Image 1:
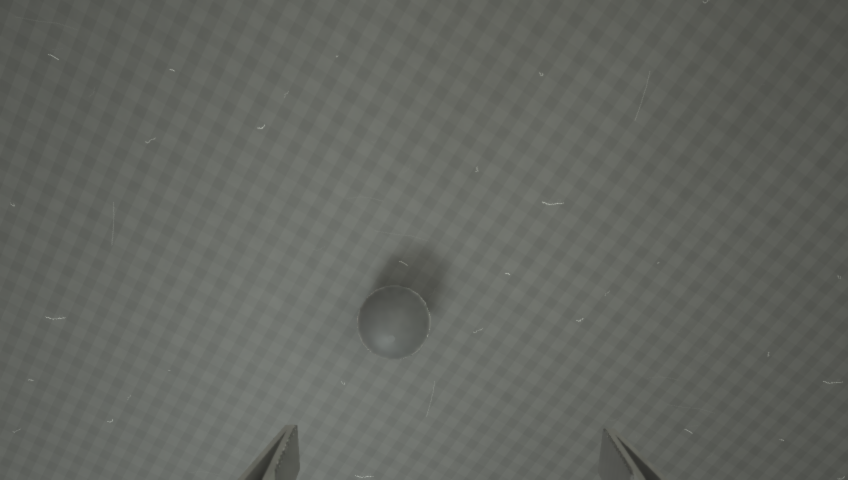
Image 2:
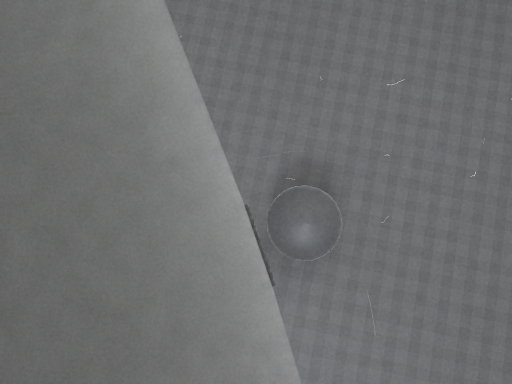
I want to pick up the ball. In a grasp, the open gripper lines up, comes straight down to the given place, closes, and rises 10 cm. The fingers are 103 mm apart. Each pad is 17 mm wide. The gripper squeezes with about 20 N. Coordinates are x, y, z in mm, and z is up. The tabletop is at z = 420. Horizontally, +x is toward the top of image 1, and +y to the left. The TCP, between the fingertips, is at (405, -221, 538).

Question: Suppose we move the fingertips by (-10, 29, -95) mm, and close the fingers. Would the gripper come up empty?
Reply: No

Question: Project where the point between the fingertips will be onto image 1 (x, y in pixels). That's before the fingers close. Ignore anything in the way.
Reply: (388, 345)

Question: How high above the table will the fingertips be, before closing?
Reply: 24 mm

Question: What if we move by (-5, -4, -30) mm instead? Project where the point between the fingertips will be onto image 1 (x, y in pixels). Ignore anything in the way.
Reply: (455, 408)

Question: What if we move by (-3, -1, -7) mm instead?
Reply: (452, 441)

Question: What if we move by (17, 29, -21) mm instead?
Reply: (369, 370)

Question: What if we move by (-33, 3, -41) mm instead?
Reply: (437, 448)

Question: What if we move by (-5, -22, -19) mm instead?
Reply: (502, 426)

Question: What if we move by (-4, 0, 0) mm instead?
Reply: (449, 458)

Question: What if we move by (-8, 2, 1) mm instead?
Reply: (444, 471)

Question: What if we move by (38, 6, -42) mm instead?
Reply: (430, 299)
